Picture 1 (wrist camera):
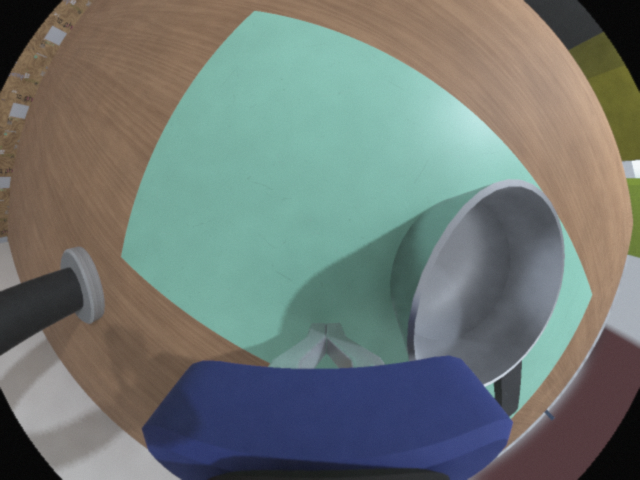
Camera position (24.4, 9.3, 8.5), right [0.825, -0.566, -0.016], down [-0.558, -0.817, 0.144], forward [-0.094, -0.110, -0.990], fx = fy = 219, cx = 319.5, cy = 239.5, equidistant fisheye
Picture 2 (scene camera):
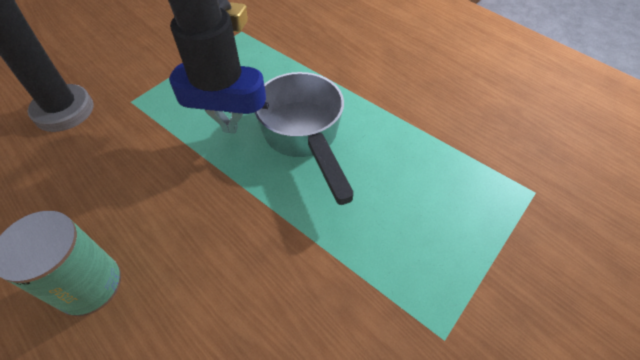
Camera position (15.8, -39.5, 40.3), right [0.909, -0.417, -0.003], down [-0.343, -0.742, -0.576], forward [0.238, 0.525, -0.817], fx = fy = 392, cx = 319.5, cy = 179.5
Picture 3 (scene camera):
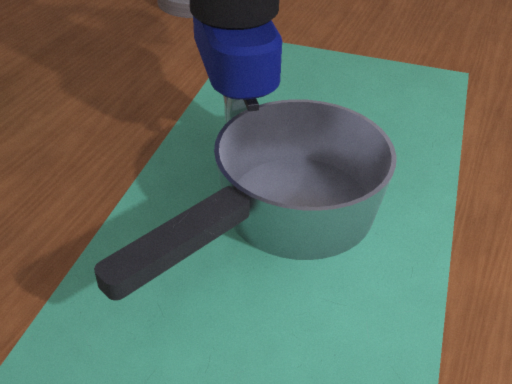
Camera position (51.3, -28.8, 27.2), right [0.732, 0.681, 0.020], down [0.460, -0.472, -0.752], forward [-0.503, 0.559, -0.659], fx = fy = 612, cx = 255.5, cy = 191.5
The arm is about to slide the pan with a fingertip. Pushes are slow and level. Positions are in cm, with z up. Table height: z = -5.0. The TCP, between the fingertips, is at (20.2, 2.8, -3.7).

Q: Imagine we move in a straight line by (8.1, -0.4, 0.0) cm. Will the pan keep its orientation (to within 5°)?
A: No.

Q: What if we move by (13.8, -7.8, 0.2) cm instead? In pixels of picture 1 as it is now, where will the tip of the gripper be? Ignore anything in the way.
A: (514, 296)
